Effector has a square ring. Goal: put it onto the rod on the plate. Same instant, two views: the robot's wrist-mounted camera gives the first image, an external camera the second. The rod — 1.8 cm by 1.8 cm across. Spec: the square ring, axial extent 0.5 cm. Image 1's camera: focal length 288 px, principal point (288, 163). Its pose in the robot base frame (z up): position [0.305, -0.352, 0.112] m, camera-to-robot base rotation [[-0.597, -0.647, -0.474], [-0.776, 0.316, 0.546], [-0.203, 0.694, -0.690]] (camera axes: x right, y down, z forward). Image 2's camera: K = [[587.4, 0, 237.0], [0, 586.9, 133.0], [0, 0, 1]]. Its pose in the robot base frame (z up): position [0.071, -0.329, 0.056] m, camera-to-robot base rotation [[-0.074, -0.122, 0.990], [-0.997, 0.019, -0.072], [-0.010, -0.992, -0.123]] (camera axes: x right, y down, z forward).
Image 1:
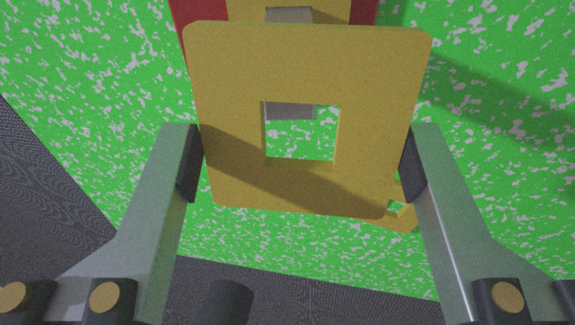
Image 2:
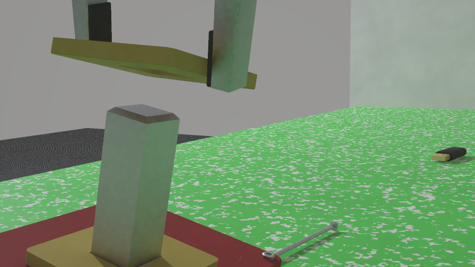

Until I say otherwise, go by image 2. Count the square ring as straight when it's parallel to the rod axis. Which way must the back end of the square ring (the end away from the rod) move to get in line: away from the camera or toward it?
Toward it
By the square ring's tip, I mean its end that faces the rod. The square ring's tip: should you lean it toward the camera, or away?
away
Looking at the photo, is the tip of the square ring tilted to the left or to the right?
To the left.
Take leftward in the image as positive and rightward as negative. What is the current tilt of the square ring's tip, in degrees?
2°
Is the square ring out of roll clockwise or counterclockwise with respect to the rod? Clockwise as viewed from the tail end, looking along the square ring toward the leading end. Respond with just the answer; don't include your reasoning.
clockwise
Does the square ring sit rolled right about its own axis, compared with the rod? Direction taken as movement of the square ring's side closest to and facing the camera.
no
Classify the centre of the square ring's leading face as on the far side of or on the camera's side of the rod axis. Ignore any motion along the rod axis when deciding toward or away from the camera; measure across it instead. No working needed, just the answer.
camera's side
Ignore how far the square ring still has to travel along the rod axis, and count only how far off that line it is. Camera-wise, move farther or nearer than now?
Farther
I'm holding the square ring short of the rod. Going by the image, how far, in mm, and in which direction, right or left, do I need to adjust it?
2.4 mm, left
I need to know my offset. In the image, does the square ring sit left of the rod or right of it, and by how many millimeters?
Right of it, 2.4 mm
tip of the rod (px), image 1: (288, 99)
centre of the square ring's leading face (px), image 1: (300, 129)
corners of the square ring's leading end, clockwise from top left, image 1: (190, 19), (428, 27), (380, 208), (219, 193)
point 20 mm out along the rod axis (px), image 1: (288, 143)
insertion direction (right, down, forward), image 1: [0.01, -0.71, 0.71]
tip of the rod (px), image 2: (144, 110)
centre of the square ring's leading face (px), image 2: (156, 72)
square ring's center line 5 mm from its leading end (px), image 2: (159, 57)
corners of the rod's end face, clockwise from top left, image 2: (115, 106), (142, 103), (173, 113), (146, 116)
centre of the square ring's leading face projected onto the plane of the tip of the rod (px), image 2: (151, 112)
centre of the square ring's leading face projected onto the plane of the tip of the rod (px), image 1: (299, 99)
